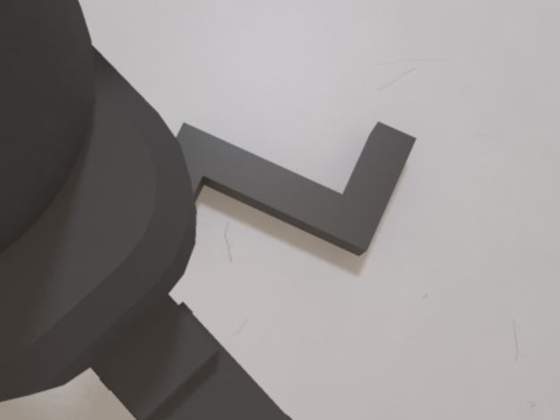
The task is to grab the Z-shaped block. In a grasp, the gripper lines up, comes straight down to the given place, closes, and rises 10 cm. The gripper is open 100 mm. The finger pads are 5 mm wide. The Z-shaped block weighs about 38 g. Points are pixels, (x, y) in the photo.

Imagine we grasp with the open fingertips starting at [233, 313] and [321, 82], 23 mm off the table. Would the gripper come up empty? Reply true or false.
true
